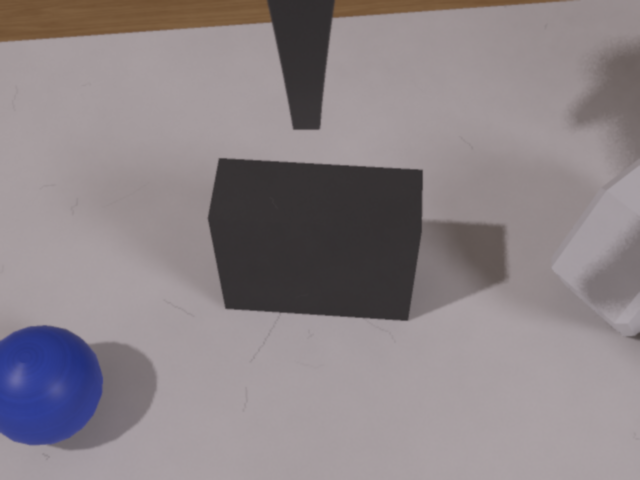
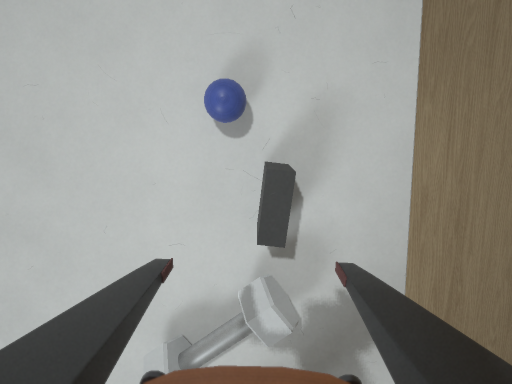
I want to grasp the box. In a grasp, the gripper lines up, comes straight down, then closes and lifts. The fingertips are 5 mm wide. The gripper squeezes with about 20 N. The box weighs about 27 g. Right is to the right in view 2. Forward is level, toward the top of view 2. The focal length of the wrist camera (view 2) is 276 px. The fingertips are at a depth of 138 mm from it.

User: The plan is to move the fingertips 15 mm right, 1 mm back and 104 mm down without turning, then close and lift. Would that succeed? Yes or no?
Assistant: No

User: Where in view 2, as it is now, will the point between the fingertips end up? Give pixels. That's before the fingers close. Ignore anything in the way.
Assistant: (273, 209)
